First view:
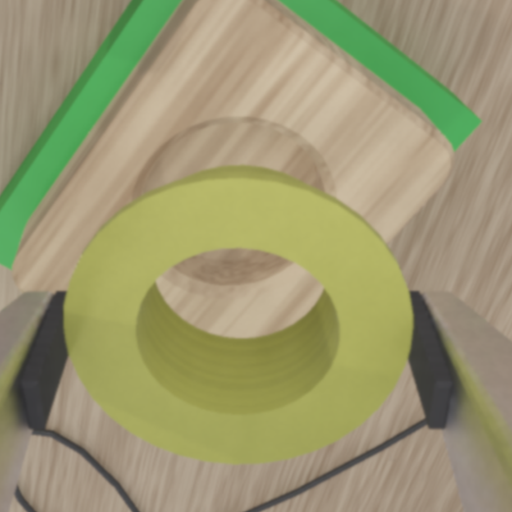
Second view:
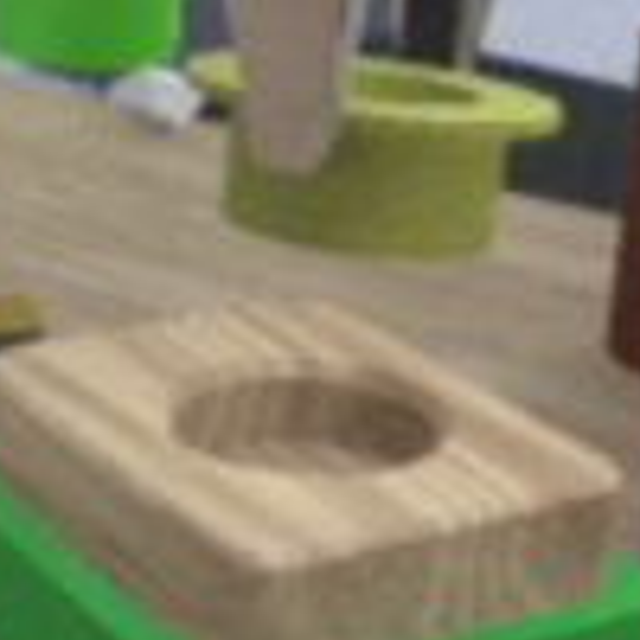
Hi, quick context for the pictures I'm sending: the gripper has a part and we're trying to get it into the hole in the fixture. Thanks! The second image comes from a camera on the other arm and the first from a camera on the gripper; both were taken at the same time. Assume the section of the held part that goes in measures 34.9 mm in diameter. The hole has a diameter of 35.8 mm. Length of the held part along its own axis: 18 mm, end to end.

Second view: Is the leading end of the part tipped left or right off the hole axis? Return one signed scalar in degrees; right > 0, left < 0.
-3.3

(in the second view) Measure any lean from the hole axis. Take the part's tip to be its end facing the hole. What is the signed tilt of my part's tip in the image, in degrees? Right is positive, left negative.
-3.3°

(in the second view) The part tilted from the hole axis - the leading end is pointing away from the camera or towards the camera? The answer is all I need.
towards

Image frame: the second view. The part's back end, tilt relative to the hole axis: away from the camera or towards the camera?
away

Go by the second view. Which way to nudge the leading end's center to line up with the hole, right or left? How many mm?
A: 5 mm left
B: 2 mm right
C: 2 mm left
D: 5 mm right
A

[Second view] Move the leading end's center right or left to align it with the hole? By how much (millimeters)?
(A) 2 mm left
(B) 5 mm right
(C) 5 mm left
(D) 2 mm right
C
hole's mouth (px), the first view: (235, 213)
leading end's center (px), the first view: (240, 266)
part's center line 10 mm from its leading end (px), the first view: (239, 302)
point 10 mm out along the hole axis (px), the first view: (239, 240)
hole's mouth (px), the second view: (304, 413)
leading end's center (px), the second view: (355, 226)
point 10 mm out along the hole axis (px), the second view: (308, 342)
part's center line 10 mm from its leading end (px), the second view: (365, 149)
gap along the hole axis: 26 mm
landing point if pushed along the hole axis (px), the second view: (342, 416)
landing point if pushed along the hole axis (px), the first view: (227, 191)
